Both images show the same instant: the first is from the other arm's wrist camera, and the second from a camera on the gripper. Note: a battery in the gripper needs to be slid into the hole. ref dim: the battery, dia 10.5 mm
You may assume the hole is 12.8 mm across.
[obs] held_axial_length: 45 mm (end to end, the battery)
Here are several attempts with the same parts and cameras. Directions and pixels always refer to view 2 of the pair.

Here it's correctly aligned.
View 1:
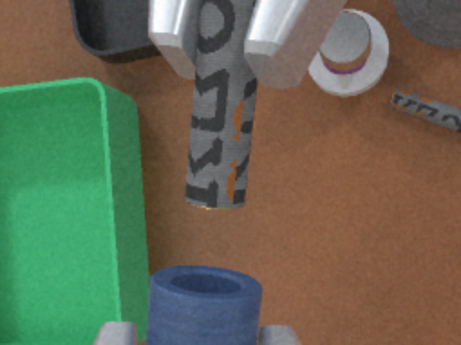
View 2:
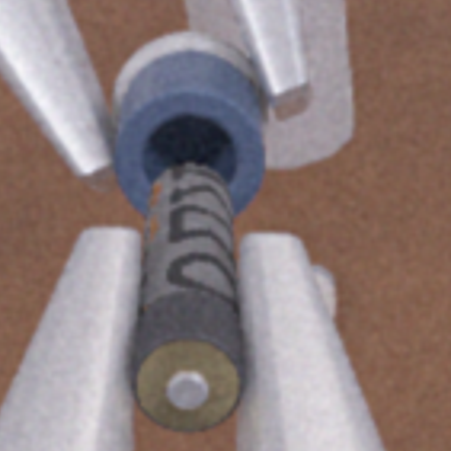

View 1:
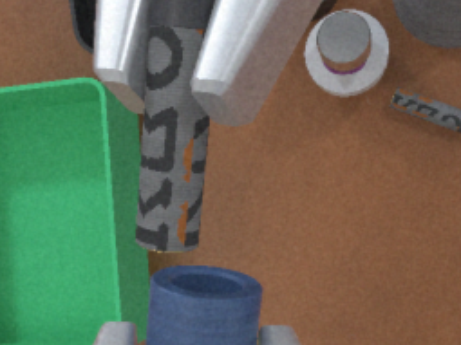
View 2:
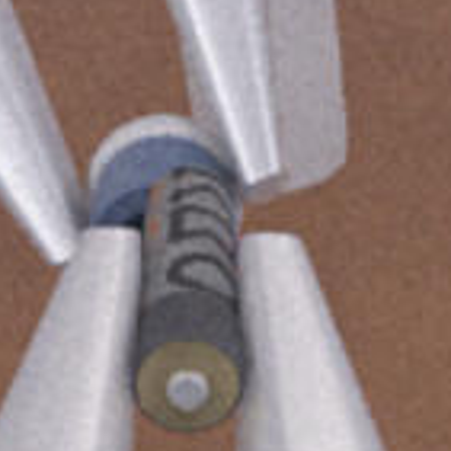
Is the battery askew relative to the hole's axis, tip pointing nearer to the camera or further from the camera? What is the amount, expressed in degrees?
0.0°
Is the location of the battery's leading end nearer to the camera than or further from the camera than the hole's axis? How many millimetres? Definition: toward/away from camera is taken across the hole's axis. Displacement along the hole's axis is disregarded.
Nearer, 11.0 mm
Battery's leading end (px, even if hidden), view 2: (189, 203)
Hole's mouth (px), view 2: (161, 255)
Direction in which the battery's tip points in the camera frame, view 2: [0.02, -0.33, 0.94]
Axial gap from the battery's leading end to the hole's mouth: 8.4 mm

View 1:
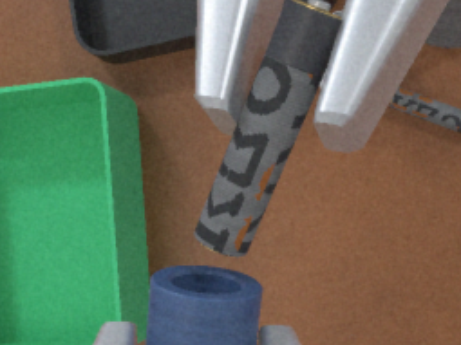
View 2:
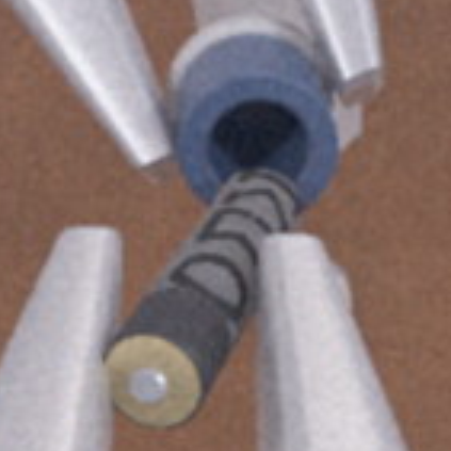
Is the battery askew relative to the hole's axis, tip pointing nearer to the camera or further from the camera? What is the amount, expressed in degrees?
Further, 2.9°
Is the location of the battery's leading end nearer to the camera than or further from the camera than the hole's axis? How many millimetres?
Further, 5.2 mm
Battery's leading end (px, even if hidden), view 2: (261, 207)
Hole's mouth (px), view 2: (258, 151)
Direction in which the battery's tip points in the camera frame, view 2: [0.30, -0.31, 0.90]
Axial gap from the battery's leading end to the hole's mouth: 5.8 mm

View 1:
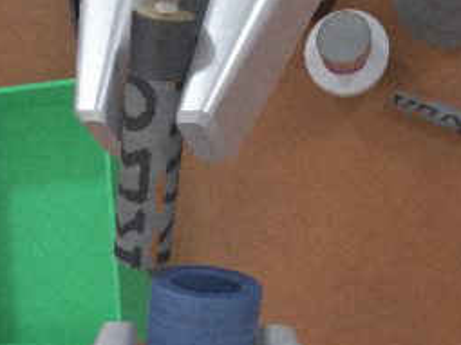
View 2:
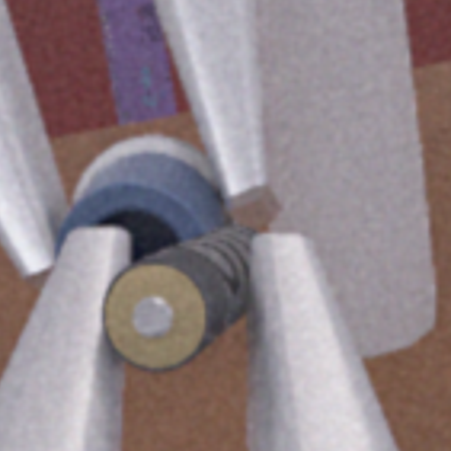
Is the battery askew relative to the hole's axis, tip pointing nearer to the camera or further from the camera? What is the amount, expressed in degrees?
Further, 7.6°
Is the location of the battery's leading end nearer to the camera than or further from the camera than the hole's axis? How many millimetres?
Nearer, 4.6 mm
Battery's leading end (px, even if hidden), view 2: (235, 266)
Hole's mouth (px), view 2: (132, 261)
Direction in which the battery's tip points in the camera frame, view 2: [0.22, 0.00, 0.98]
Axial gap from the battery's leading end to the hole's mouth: 2.0 mm
